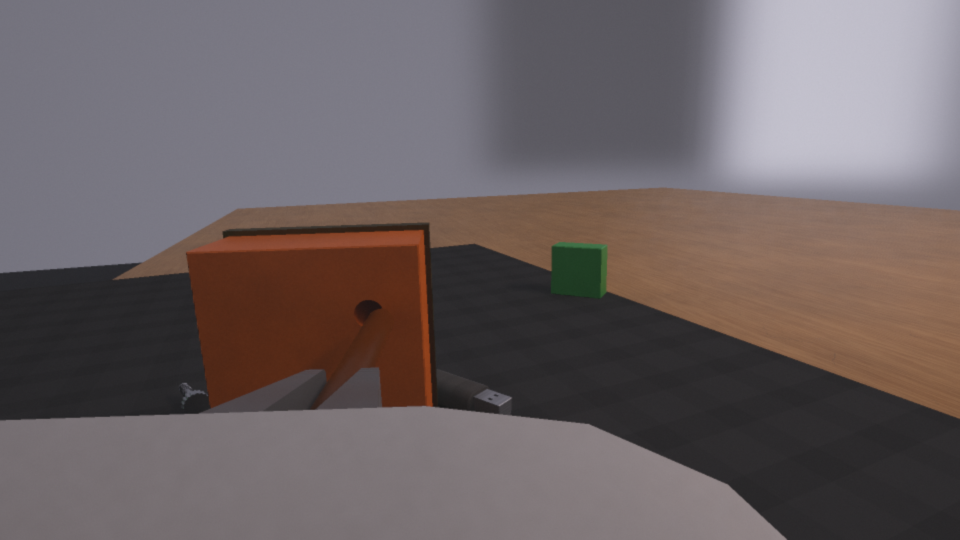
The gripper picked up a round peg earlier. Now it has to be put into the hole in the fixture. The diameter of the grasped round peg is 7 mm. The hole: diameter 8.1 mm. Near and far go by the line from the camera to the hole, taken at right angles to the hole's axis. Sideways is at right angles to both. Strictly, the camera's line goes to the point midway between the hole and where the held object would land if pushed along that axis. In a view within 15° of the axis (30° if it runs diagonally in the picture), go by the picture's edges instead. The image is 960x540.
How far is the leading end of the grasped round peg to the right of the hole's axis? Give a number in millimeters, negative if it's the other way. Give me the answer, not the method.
3.9

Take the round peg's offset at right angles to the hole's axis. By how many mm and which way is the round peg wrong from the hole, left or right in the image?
3.9 mm right

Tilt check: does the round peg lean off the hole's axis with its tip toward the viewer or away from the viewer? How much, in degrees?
Toward, 1°

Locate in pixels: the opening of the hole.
(368, 314)

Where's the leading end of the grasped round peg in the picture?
(383, 316)

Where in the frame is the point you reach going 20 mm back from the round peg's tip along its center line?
(369, 343)

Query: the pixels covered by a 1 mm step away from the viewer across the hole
3.5

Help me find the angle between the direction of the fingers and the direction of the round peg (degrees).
0°

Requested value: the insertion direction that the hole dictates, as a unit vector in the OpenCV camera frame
[-0.06, -0.22, 0.97]

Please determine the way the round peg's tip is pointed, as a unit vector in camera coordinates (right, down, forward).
[-0.02, -0.22, 0.98]

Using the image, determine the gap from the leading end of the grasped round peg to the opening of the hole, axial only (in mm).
1.9 mm

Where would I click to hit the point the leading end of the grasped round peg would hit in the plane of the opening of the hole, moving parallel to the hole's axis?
(384, 314)

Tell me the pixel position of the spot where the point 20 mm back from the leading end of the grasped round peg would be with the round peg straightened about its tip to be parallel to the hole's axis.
(372, 343)

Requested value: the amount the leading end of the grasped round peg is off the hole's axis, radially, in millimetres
4.2 mm
